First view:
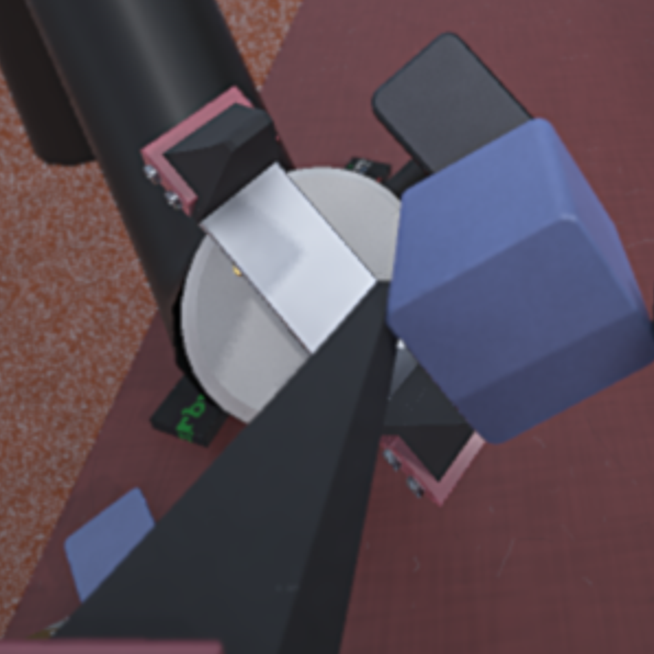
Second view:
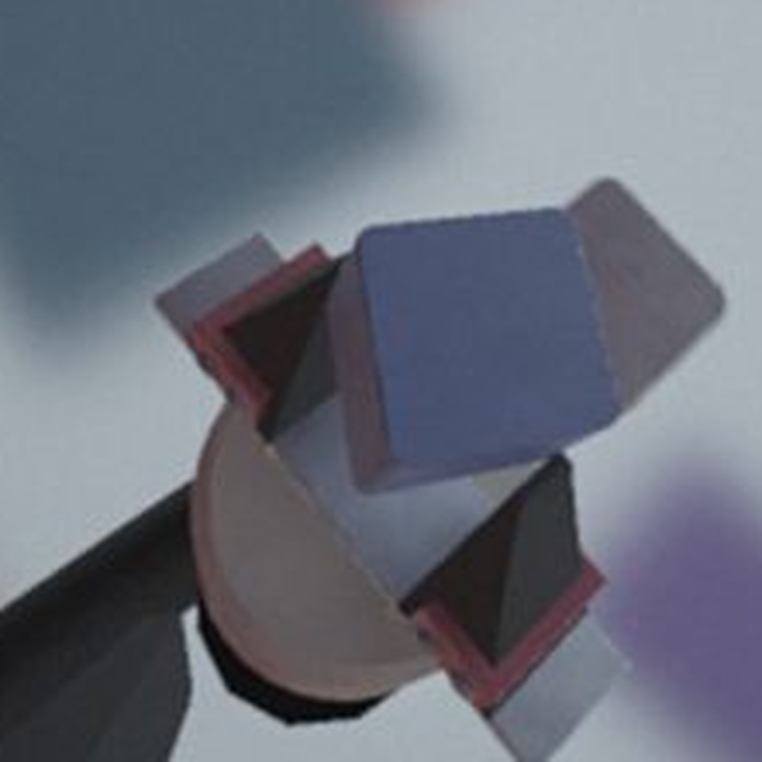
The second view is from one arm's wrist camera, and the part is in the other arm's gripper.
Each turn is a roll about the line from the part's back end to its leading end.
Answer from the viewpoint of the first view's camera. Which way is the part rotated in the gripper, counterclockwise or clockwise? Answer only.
Counterclockwise
